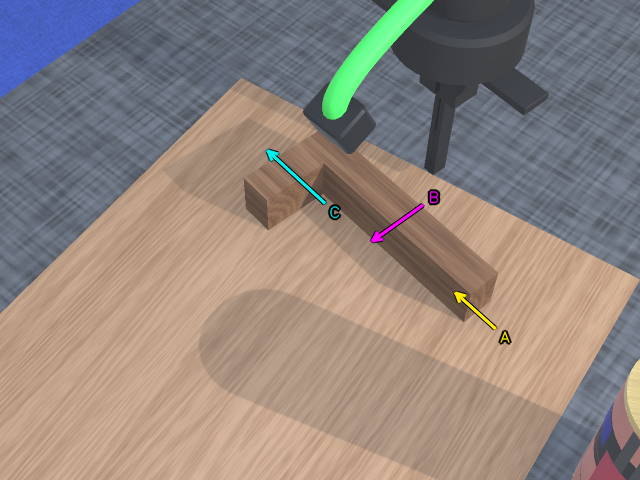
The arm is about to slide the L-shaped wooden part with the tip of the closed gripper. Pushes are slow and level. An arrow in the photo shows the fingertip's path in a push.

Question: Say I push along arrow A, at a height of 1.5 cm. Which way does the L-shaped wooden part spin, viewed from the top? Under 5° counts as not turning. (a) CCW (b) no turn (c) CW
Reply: b
